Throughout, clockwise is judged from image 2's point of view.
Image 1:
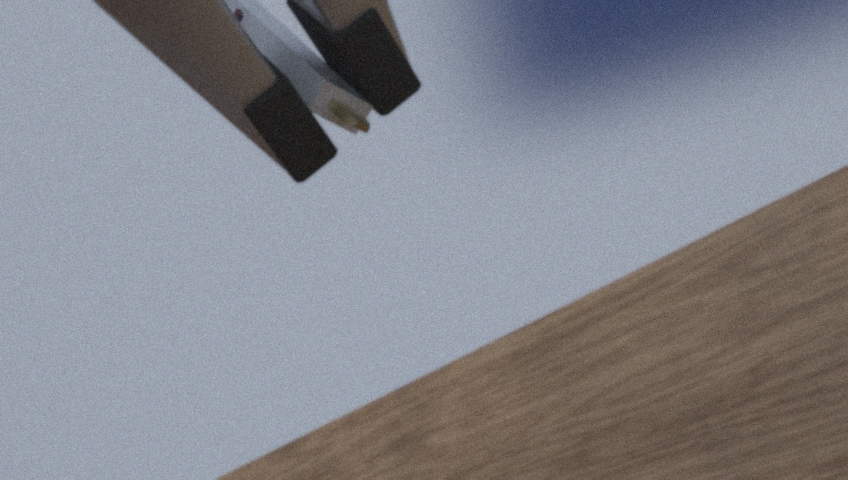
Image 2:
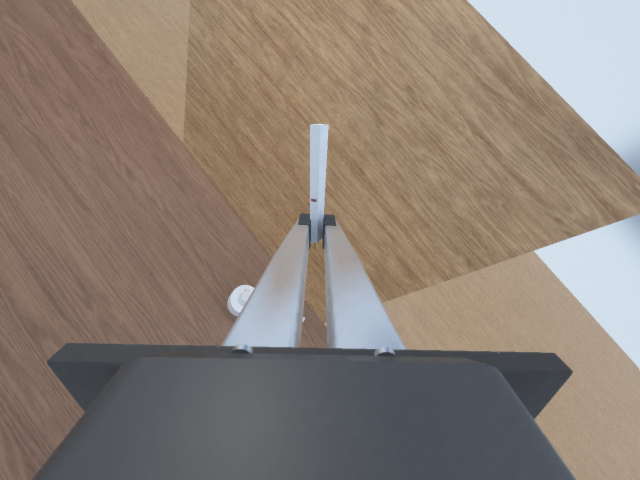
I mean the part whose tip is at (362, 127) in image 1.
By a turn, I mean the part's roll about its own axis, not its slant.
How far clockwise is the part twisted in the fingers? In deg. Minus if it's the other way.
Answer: +23
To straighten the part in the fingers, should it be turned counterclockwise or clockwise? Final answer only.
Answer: Counterclockwise
